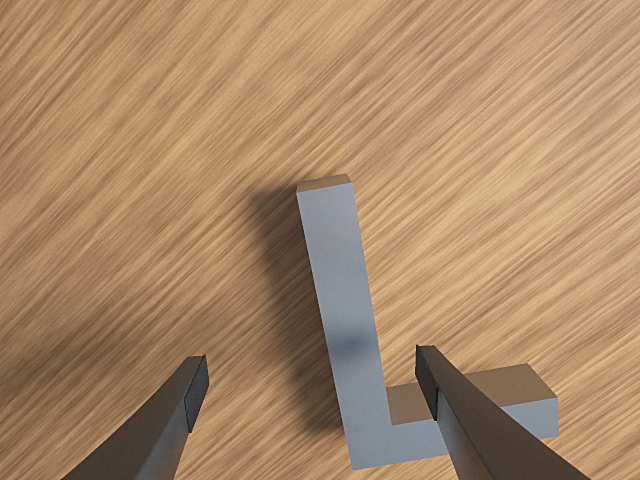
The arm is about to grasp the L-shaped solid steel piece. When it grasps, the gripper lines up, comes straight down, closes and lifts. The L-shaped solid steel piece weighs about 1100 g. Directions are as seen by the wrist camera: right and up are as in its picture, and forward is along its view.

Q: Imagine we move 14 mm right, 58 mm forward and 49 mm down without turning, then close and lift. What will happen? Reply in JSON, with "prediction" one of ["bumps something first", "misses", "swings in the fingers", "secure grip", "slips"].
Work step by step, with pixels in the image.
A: Open fingertips: (262, 427) and (415, 419)
Their height above the table: 8 mm
Way in: a finger hits the L-shaped solid steel piece at (426, 458).
Answer: {"prediction": "bumps something first"}
